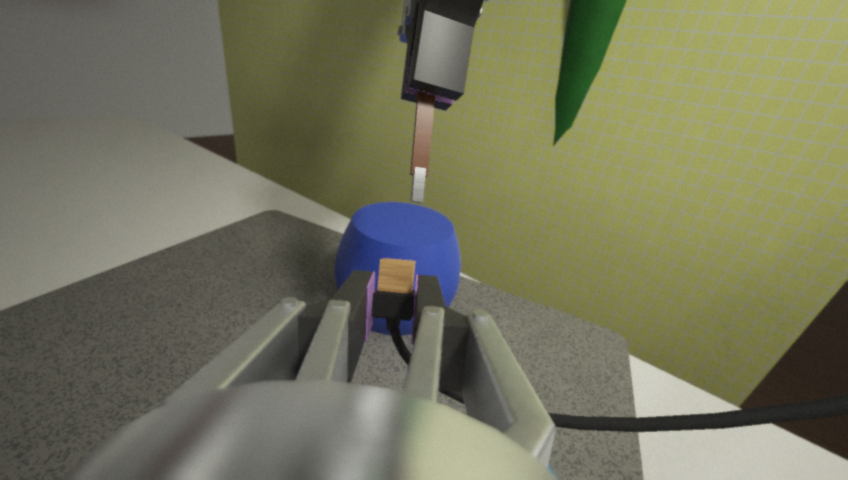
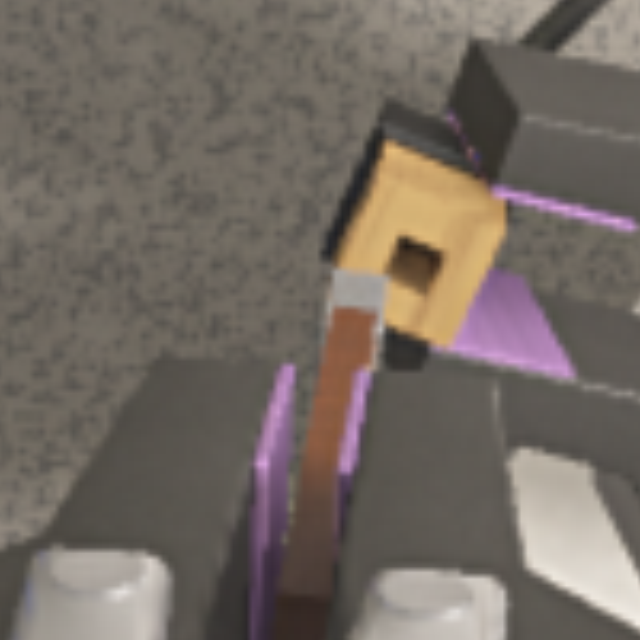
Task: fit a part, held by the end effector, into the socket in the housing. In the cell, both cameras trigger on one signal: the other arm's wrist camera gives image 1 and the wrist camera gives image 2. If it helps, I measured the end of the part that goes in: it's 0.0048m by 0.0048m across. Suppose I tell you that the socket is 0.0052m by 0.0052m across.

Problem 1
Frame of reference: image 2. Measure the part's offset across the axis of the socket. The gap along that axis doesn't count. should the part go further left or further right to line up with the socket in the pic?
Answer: further right
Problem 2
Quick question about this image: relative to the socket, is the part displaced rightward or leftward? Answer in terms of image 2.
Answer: It's displaced leftward.
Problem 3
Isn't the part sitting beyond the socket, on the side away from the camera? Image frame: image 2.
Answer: No
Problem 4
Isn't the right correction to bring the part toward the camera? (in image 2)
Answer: No
